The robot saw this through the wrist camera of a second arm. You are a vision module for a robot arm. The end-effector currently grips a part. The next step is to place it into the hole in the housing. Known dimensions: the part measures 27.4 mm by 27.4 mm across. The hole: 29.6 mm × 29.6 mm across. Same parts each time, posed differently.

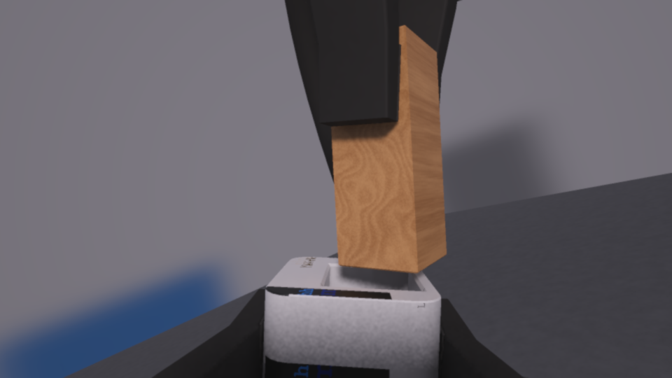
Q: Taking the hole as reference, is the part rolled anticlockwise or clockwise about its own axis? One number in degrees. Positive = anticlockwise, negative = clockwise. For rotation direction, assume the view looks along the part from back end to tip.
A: -31
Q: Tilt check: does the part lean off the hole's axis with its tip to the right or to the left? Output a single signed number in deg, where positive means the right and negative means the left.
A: 5
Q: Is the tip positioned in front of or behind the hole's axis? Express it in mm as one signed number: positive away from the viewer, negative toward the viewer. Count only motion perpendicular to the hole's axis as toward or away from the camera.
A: 1.7
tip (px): [394, 260]
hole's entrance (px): [370, 275]

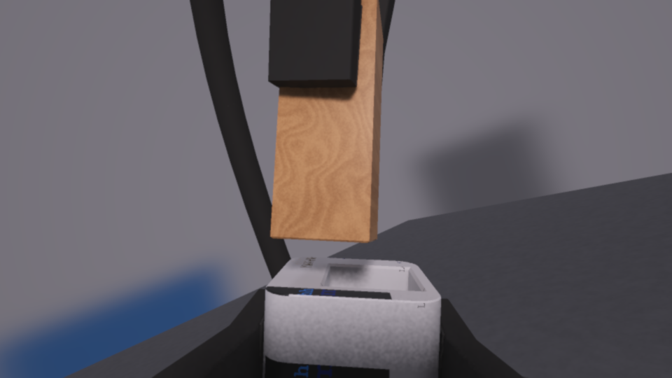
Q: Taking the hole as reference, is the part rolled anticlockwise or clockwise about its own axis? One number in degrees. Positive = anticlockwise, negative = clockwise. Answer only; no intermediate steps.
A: -8
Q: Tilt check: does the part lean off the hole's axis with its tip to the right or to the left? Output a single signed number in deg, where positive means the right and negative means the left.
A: 0
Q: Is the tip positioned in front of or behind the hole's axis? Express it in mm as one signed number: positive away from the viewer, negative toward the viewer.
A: -12.1
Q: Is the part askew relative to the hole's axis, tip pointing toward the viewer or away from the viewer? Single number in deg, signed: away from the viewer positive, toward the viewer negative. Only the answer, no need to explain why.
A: -7
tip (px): [328, 239]
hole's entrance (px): [370, 275]

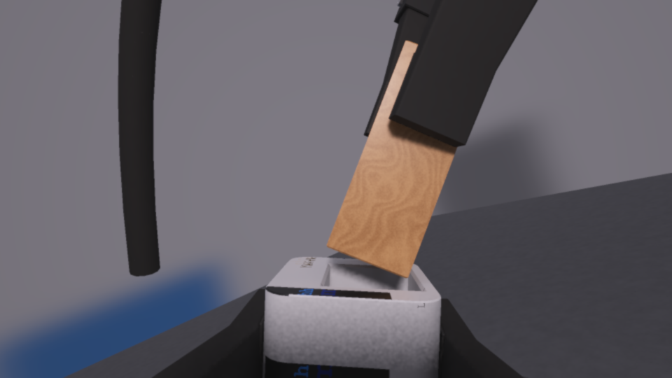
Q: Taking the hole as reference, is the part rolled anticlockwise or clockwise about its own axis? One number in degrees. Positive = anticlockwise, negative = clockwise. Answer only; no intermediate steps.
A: 0
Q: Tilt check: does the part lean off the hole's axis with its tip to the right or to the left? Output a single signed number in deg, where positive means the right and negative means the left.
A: -19
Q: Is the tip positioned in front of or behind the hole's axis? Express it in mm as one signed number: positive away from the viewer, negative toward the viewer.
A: 5.0
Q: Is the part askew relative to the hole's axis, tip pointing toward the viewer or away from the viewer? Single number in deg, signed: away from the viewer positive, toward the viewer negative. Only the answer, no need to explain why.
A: -4
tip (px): [364, 256]
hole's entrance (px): [370, 275]

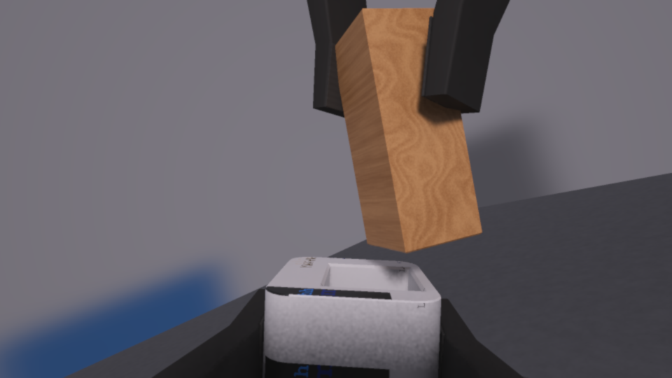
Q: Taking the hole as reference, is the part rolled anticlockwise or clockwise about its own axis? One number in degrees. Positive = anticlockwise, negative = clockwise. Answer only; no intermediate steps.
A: 22
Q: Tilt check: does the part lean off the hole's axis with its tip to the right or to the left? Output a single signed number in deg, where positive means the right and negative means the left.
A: 12
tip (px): [420, 239]
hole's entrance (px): [370, 275]

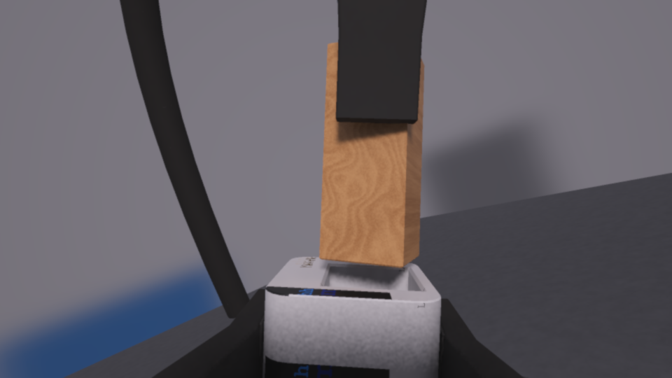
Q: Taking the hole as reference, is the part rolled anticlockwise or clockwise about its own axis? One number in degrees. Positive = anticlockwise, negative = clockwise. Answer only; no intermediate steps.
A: -19
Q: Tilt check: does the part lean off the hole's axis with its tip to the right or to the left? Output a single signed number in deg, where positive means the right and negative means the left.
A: 0
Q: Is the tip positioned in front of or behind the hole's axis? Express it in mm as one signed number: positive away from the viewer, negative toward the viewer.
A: 2.5
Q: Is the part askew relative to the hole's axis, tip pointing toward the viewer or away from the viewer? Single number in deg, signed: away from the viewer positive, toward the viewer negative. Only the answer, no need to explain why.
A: -3
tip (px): [372, 258]
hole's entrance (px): [370, 275]

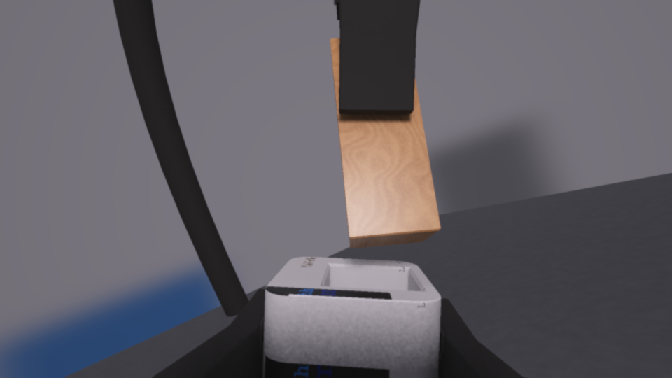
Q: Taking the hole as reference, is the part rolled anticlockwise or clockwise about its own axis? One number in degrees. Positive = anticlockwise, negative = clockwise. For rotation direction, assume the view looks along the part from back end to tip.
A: 1
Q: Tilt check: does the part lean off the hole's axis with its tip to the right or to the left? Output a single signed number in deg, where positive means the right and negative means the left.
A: 9
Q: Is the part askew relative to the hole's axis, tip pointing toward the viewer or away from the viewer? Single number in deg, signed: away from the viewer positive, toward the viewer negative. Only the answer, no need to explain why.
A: -16
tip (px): [390, 240]
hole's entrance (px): [370, 275]

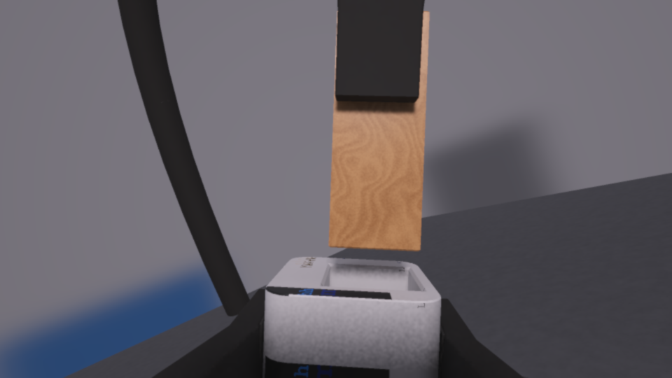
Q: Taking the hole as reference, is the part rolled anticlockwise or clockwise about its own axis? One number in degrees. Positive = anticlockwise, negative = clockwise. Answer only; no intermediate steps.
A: 0
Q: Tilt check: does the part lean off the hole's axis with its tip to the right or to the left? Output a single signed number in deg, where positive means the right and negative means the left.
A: 0
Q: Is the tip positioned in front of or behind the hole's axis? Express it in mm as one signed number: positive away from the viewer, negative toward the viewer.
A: 0.0
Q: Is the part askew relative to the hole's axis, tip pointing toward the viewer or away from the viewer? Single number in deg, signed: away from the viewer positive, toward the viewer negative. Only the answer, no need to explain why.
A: 0
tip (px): [372, 242]
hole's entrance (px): [370, 275]

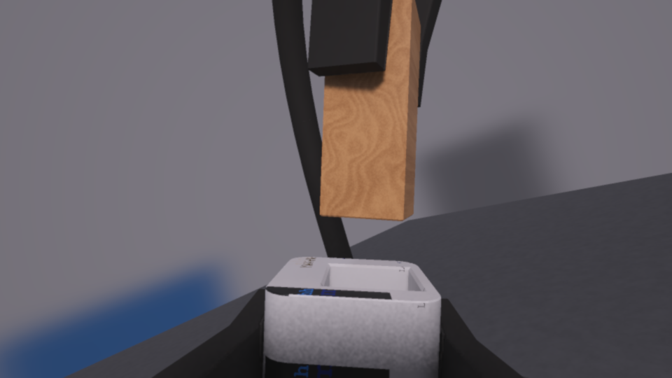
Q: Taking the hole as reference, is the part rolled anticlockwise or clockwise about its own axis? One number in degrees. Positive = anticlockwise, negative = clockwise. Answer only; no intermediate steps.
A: -15
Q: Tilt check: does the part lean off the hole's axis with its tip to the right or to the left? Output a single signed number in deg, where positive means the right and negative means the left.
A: 0
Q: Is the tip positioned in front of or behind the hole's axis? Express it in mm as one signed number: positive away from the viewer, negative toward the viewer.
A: 5.7
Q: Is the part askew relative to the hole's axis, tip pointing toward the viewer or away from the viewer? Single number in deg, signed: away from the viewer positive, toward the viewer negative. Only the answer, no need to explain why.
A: 0
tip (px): [369, 215]
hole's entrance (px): [370, 275]
